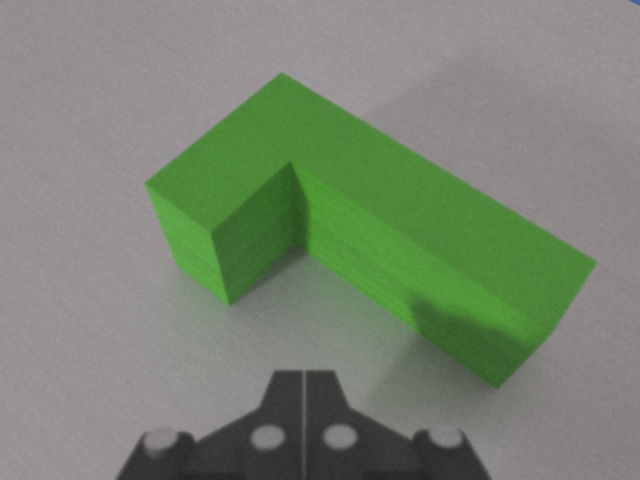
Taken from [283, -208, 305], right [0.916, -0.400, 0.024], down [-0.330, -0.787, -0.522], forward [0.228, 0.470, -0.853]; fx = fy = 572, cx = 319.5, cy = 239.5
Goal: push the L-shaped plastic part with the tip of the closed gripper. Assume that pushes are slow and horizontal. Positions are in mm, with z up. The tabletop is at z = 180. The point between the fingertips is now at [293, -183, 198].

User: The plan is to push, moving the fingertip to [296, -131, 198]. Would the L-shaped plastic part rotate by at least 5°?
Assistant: Yes.

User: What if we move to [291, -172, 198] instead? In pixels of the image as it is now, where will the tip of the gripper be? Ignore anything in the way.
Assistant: [268, 369]

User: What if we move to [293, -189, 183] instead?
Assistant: [315, 464]

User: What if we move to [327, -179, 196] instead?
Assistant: [450, 339]

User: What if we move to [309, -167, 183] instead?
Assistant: [339, 342]

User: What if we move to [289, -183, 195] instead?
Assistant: [283, 430]
